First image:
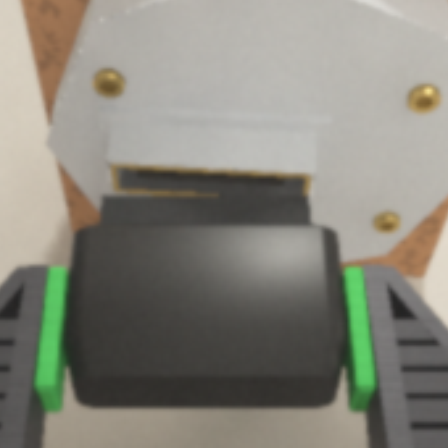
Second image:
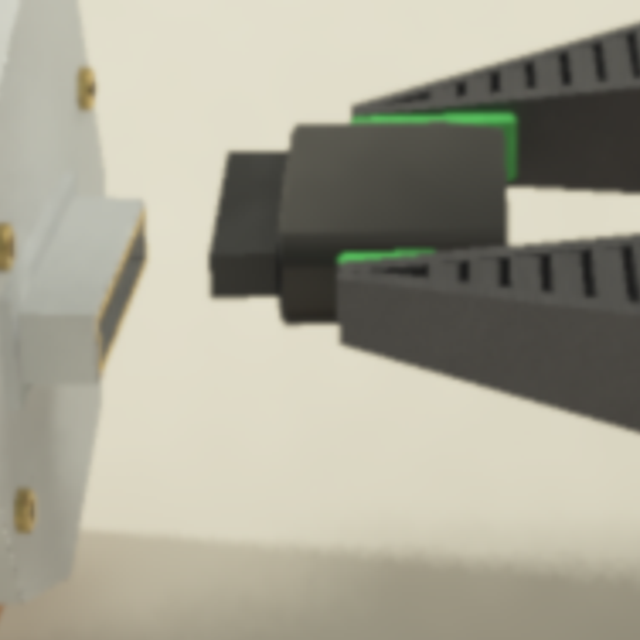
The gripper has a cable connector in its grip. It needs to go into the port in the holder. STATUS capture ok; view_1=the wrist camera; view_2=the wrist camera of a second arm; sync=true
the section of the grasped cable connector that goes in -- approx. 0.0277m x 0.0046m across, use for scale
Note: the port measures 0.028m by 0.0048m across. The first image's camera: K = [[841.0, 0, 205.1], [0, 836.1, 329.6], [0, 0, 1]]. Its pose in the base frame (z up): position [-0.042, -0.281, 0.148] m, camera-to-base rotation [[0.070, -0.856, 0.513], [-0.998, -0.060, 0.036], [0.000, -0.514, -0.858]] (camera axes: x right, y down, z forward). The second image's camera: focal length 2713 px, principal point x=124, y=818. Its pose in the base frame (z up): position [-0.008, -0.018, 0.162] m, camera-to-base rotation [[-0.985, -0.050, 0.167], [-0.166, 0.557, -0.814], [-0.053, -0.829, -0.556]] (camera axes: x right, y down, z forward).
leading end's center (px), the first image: x=205, y=204
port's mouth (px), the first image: x=210, y=183
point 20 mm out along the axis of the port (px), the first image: x=200, y=294
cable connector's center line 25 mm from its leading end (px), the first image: x=205, y=365
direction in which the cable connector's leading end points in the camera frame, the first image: [0.00, -0.86, 0.52]
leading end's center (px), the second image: x=218, y=222
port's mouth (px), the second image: x=123, y=288
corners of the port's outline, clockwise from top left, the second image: x=143, y=214, x=146, y=257, x=101, y=367, x=98, y=322
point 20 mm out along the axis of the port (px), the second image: x=316, y=291
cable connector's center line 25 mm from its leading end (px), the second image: x=467, y=217
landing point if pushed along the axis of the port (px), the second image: x=119, y=221
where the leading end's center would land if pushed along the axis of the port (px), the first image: x=210, y=149
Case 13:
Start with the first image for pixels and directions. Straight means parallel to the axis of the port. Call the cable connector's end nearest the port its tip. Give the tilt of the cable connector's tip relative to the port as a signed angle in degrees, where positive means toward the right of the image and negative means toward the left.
-4°
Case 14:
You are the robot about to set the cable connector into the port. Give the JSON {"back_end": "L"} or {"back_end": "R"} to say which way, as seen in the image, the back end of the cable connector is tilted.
{"back_end": "R"}
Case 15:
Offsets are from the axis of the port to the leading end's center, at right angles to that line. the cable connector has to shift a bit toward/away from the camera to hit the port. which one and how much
away, 7.2 mm
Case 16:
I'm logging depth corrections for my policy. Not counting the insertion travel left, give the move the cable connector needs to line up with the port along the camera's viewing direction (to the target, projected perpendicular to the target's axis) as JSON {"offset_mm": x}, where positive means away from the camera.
{"offset_mm": 7.2}
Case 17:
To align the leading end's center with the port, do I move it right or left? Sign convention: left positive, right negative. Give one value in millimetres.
-0.4
